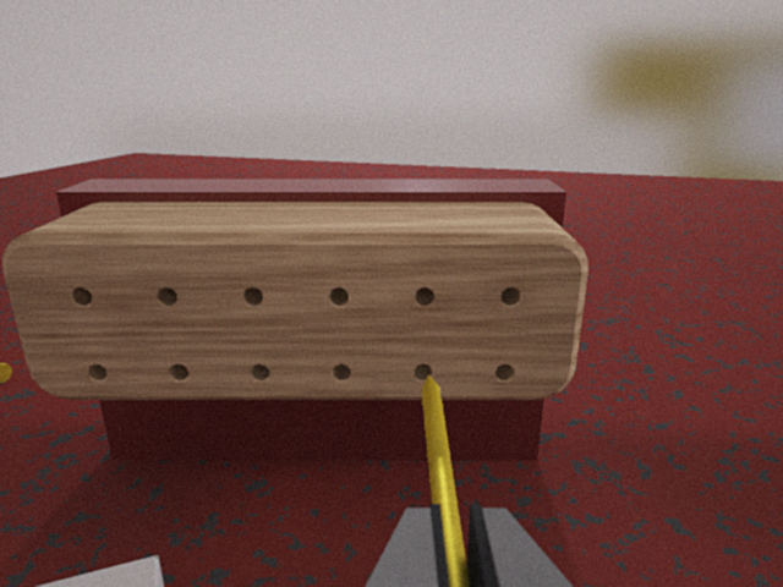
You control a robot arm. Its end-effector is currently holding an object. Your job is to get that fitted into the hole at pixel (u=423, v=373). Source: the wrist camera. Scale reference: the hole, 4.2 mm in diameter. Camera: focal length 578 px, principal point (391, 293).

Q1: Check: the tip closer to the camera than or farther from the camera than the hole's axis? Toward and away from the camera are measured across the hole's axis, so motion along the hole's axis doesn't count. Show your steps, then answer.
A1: Tip at (429, 376), hole at (423, 373)
Gap along the axis ≈ 15.4 mm
Pushed straight in, it lands at (424, 342)
Its miss has a component of 30.5 px closer to the camera
Scale that way ≈ 3.93 px/mm
Offset = 30.5 / 3.93 = 7.8 mm
Answer: Closer
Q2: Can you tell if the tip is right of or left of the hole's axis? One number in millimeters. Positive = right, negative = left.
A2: 1.1
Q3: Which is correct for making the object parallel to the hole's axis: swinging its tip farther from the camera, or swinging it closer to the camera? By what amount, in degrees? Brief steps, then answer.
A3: Tip at (429, 376)
30 mm back along its center line: (441, 473)
If it were straight, that would be at (441, 473)
The difference has a component of 0.0 px closer to the camera
At about 5.43 px/mm, that's 0.0 / 5.43 = 0.0 mm
Its rear end leans asin(0.0 / 30) = 0° that way
Answer: 0°
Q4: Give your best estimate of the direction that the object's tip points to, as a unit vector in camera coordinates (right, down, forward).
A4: [0.00, -0.36, 0.93]
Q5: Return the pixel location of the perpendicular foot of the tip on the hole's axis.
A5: (427, 410)
